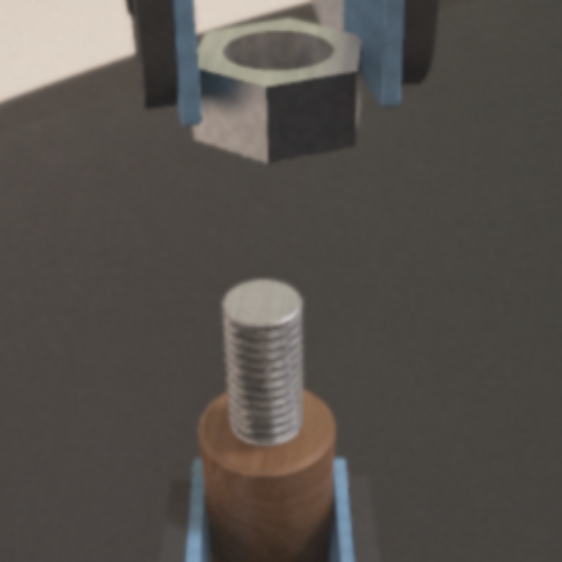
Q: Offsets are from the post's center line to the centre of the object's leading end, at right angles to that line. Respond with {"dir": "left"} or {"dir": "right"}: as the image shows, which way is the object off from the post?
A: {"dir": "right"}
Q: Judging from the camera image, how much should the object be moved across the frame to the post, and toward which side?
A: 2.0 mm toward the left
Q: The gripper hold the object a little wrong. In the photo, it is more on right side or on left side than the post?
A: Right side
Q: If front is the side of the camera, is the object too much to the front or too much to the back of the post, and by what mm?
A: Too much to the front, 3.9 mm.
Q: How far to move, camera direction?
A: 3.9 mm away from the camera.
